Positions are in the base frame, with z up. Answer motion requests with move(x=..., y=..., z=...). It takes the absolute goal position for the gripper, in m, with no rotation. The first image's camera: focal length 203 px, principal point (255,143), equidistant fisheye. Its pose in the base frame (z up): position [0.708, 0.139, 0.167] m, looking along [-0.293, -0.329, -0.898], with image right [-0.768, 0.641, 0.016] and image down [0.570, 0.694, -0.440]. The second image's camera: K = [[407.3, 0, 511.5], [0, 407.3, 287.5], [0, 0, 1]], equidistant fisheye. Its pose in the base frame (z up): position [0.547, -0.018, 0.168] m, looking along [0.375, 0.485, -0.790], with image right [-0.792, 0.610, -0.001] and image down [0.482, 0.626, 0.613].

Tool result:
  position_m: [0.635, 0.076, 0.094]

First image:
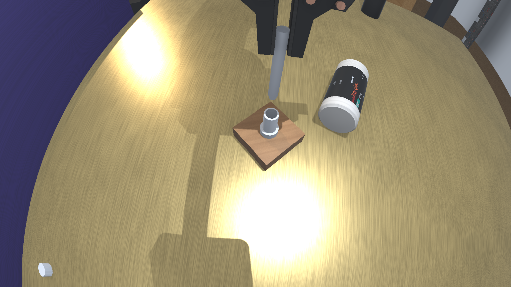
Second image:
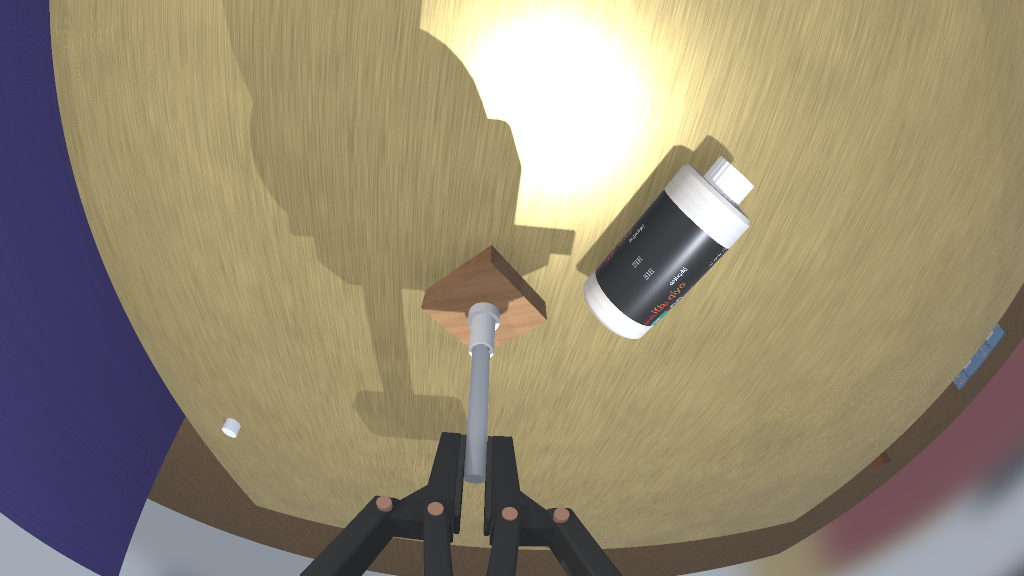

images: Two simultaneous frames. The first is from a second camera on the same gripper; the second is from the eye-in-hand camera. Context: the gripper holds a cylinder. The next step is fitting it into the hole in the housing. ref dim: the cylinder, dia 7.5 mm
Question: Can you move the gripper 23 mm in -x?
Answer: move(x=0.612, y=0.076, z=0.094)

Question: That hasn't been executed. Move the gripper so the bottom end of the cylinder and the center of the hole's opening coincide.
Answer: move(x=0.642, y=0.083, z=0.087)
